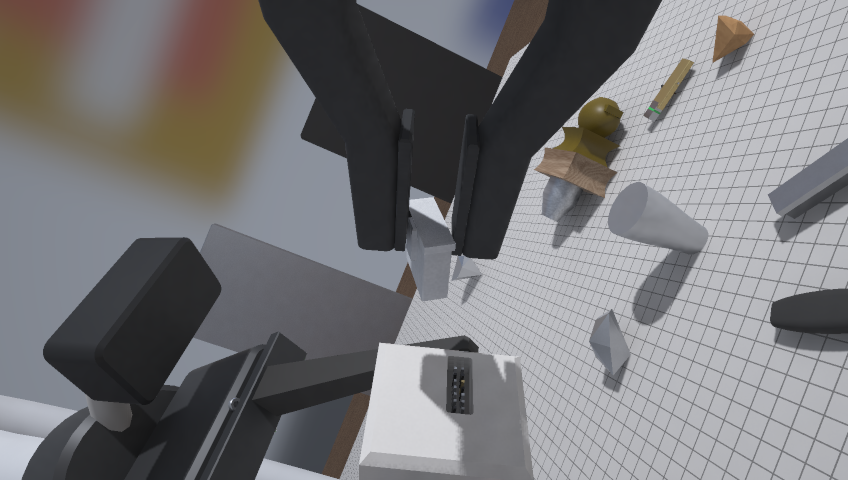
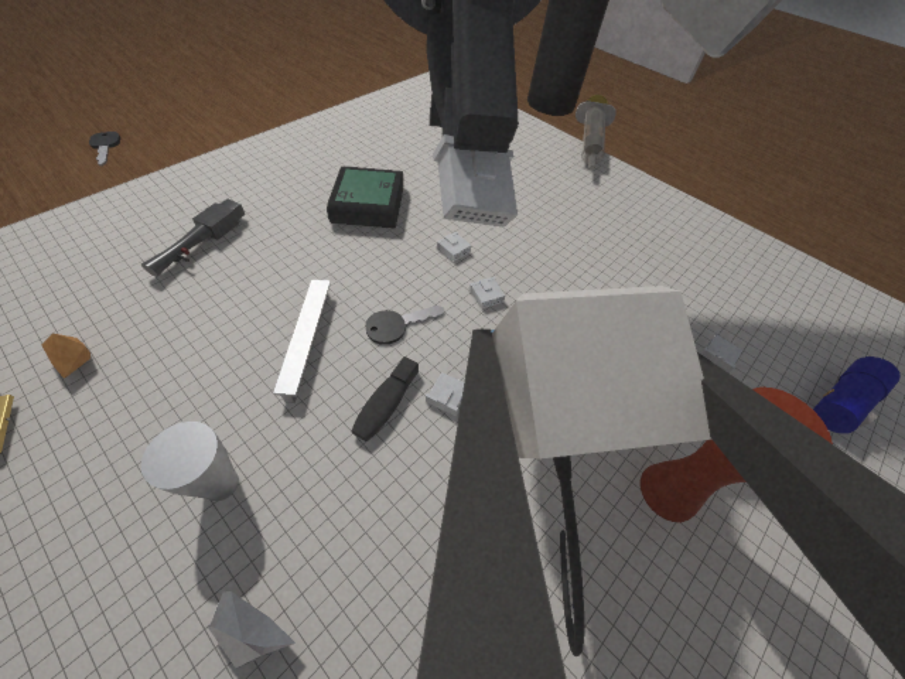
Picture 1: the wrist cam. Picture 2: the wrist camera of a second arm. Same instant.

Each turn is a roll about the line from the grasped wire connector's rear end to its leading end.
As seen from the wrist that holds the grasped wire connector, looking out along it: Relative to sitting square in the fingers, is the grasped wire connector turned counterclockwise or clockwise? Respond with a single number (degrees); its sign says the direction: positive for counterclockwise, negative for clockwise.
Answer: 16.6
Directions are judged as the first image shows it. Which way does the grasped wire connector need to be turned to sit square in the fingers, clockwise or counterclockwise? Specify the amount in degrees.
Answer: clockwise, 16.6 degrees
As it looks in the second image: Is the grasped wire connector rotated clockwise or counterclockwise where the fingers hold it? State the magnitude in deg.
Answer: clockwise, 16.6 degrees
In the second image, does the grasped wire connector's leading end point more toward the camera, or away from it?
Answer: toward
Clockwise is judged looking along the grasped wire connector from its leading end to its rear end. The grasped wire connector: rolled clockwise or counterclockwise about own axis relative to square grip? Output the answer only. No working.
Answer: clockwise
